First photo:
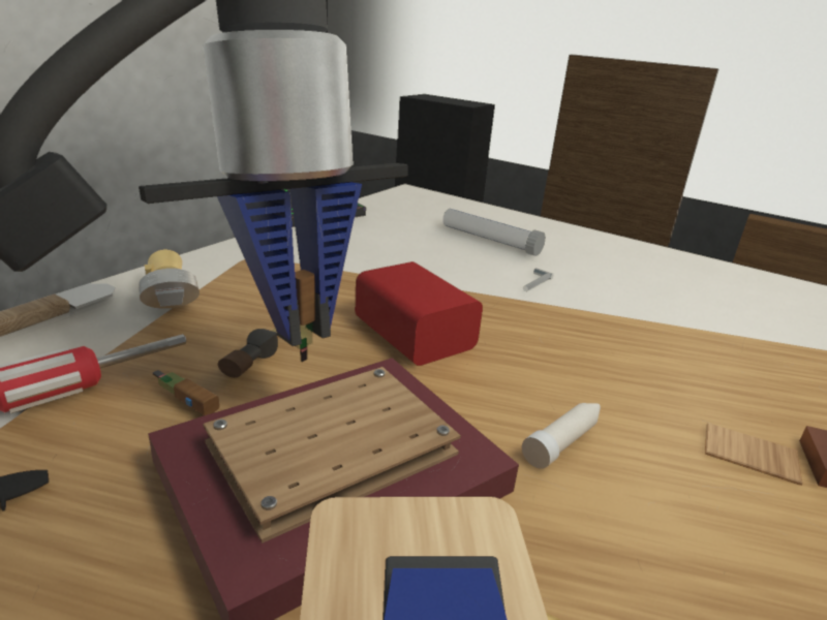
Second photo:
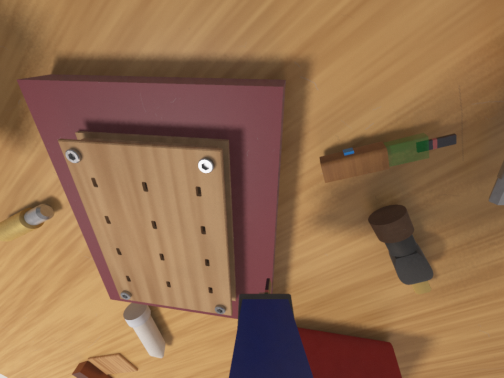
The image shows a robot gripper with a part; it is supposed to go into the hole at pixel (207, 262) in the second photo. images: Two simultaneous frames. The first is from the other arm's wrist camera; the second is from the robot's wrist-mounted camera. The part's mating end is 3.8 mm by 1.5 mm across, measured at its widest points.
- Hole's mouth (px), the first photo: [327, 397]
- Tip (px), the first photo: [303, 360]
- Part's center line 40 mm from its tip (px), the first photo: [302, 287]
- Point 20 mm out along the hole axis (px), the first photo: [327, 360]
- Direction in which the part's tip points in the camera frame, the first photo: [-0.07, 0.89, 0.45]
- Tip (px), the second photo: [269, 281]
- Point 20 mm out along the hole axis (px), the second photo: [190, 301]
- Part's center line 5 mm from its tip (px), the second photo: [267, 291]
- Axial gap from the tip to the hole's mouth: 4 mm
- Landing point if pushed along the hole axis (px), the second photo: [270, 273]
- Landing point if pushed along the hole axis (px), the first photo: [304, 367]
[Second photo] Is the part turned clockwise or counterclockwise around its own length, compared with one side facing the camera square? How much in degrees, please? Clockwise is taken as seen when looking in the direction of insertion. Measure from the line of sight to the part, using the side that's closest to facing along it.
Unclear from this view: somewhere between 15 degrees clockwise and 25 degrees counterclockwise. I'd look again from closer, or from another side.
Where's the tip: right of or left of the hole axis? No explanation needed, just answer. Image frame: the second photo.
Right
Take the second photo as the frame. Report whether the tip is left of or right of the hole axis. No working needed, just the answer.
Right
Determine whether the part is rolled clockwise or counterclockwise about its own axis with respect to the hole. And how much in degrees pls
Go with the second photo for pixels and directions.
Hard to tell from this view: probably between 7 degrees counterclockwise and 37 degrees counterclockwise. A closer look or another angle would help.
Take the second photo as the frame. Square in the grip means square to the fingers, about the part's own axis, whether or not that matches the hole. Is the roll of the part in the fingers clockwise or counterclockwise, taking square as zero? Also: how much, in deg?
Can't tell exactly from this view: probably between 3 degrees counterclockwise and 33 degrees counterclockwise. I'd look again from closer, or from another side.
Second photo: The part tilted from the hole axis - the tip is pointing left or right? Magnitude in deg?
0 degrees
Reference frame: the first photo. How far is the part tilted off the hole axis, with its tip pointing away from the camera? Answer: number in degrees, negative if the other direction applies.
0
